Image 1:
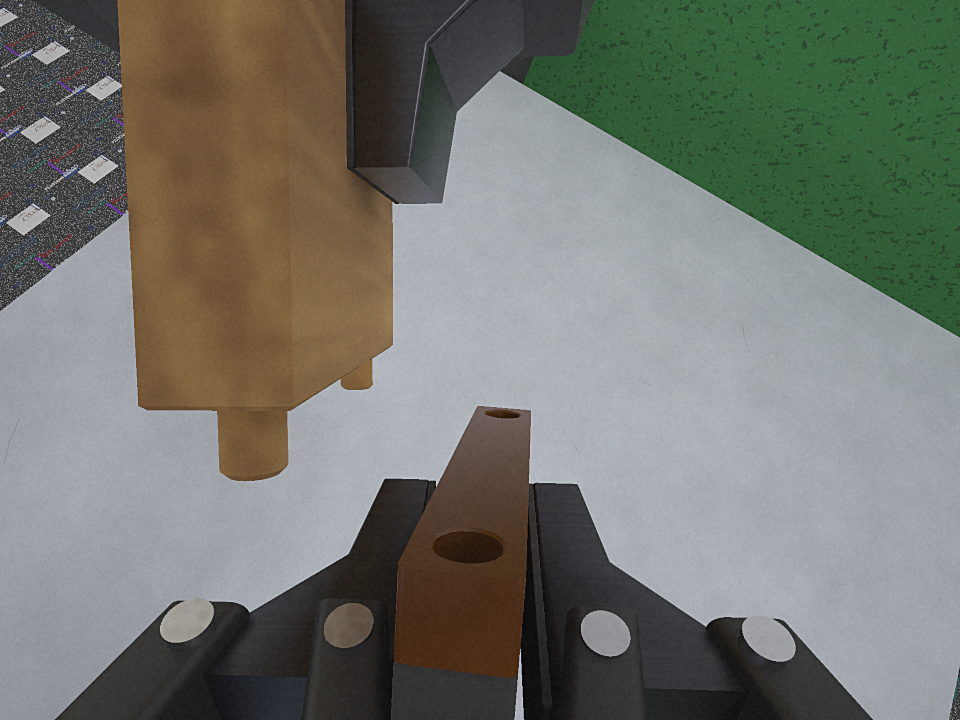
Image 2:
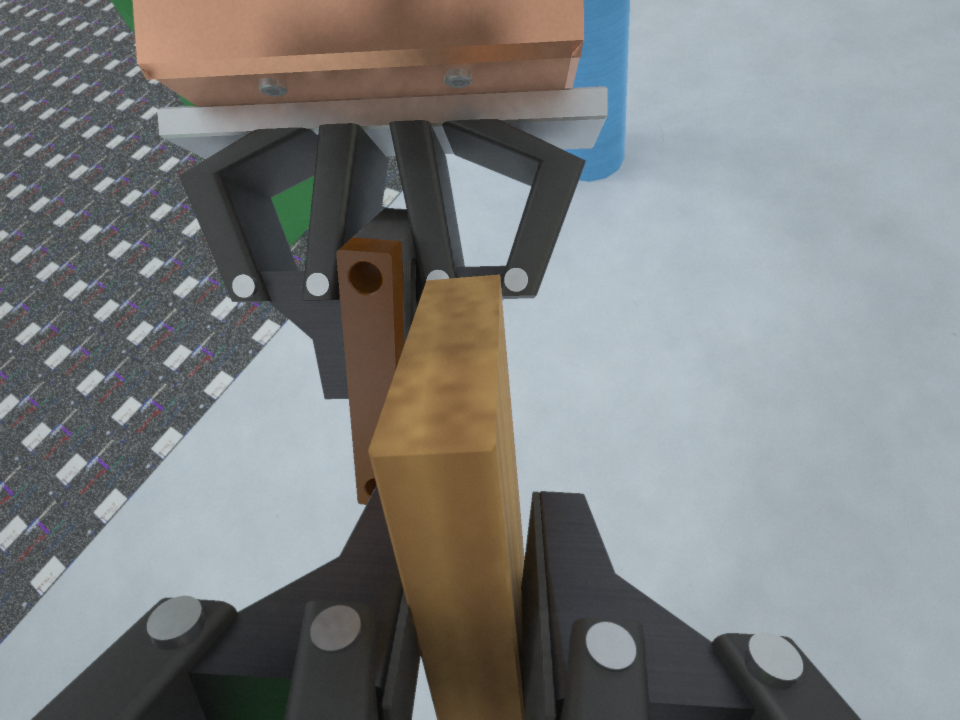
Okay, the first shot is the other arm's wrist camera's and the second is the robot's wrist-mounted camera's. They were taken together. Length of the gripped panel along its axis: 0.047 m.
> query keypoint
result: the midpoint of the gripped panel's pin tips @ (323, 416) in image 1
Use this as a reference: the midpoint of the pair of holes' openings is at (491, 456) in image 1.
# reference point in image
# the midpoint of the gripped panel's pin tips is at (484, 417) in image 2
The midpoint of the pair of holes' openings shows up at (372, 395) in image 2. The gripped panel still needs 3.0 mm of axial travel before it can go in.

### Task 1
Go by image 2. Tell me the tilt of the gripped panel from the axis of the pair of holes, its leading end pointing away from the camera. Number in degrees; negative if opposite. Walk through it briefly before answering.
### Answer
Leading end at (484, 417)
30 mm back along its center line: (477, 544)
If it were straight, that would be at (465, 539)
The difference has a component of 1.6 px farther from the camera
At about 5.26 px/mm, that's 1.6 / 5.26 = 0.3 mm
Its rear end leans asin(0.3 / 30) = 1° that way, so its leading end points closer to the camera
=> -1

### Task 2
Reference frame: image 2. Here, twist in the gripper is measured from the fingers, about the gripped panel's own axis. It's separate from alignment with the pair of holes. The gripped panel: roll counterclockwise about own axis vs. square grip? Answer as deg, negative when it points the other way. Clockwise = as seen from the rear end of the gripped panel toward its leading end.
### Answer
8

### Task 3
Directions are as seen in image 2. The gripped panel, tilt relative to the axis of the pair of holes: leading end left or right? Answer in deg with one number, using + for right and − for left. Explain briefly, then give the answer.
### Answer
Leading end at (484, 417)
30 mm back along its center line: (477, 544)
If it were straight, that would be at (465, 539)
The difference has a component of 12.7 px right
At about 7.15 px/mm, that's 12.7 / 7.15 = 1.8 mm
Its rear end leans asin(1.8 / 30) = 3° that way, so its leading end points left
=> -3

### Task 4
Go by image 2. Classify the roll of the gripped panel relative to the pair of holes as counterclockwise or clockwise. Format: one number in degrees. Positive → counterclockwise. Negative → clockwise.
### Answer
8

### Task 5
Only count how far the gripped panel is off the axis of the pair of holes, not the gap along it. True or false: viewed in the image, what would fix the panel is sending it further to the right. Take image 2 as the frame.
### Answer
False

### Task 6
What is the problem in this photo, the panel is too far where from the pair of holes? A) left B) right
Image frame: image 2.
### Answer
B
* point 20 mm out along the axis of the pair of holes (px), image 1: (502, 295)
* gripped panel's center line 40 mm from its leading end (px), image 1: (317, 93)
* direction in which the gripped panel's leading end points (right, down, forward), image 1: [-0.01, 0.99, 0.10]
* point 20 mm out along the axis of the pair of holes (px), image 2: (338, 460)
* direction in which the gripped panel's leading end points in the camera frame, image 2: [0.04, -0.50, 0.87]
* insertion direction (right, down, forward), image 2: [0.09, -0.47, 0.88]
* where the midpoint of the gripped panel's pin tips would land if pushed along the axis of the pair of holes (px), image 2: (485, 409)
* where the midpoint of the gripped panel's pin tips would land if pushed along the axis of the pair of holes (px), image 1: (322, 438)

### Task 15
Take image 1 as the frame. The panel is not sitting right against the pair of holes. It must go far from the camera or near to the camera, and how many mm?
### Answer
Near to the camera, by 5.7 mm.

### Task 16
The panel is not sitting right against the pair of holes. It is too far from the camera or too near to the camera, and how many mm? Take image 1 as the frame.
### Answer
Too far from the camera, by 5.7 mm.

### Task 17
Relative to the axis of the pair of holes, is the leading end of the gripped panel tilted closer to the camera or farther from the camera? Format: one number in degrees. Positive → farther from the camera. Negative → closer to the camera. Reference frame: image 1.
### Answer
-2

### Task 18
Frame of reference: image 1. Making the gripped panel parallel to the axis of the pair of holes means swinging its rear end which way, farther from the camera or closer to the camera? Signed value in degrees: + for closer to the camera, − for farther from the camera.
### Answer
2

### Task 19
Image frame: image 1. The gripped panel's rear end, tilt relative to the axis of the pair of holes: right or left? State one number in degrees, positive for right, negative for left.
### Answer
-3

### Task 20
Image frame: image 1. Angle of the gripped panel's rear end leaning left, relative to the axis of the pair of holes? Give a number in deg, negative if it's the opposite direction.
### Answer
3
